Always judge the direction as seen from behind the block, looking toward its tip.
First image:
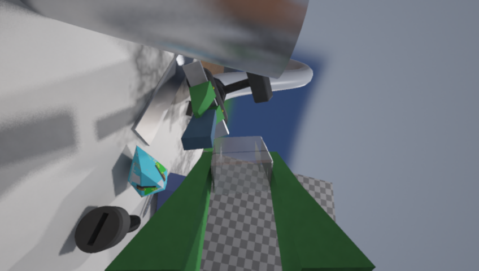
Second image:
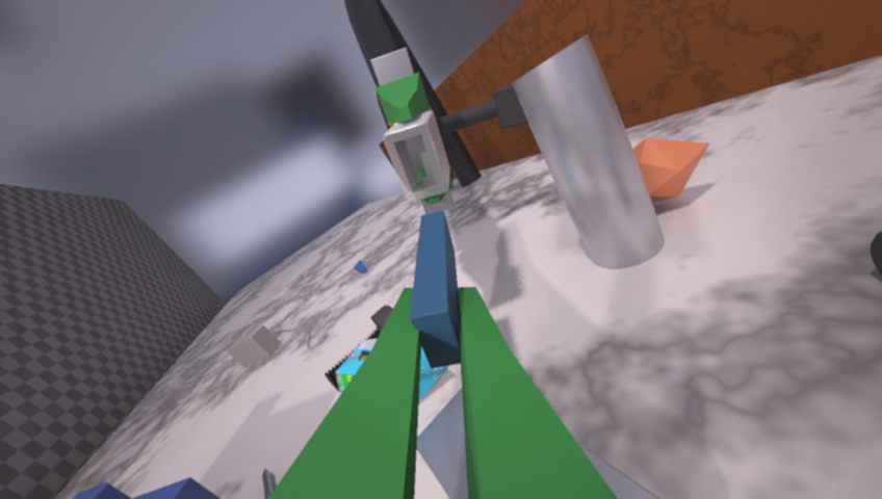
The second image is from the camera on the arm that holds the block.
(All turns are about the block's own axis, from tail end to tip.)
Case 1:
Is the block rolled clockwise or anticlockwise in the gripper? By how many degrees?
14° anticlockwise
